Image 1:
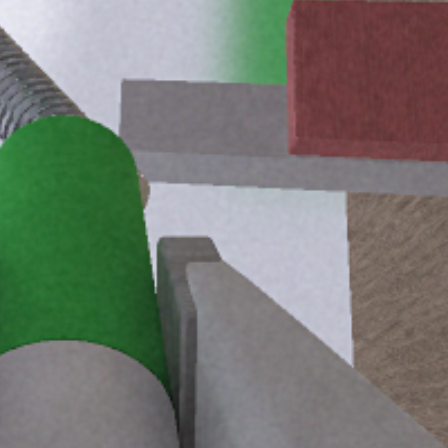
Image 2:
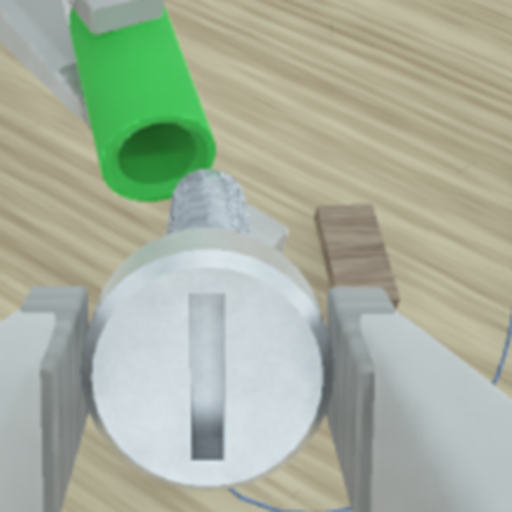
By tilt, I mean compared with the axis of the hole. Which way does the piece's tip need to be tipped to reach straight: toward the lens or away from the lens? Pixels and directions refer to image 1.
Toward the lens, by 17°.
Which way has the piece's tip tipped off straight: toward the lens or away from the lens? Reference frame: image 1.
Away from the lens, by 17°.
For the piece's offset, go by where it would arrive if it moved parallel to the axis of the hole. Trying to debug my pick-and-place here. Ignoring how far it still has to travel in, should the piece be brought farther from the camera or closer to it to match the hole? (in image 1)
Closer
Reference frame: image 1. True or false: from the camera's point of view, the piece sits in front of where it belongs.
False
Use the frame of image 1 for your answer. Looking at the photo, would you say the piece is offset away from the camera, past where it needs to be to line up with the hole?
Yes
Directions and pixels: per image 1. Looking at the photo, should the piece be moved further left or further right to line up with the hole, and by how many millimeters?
Further left, 9 mm
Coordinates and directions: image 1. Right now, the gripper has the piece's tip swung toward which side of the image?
Right
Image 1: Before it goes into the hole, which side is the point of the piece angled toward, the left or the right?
It's angled toward the right.
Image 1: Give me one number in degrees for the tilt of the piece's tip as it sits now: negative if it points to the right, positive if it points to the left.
-30°
